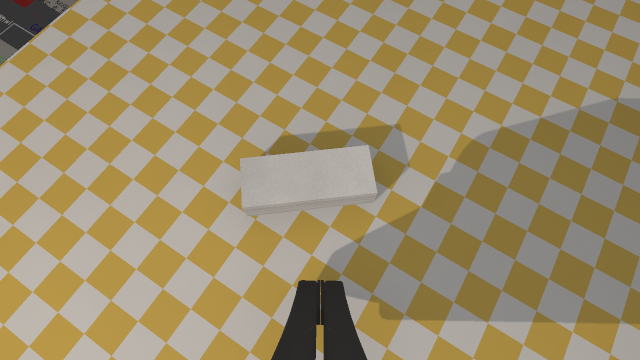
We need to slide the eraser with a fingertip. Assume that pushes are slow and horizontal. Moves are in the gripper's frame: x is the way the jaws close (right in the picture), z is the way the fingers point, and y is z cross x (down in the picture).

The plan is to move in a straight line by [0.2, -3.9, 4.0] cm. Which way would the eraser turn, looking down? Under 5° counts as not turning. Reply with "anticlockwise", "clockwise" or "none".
anticlockwise

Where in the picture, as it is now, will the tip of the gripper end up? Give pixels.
[328, 152]

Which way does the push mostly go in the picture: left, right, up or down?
up

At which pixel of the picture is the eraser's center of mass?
[307, 180]
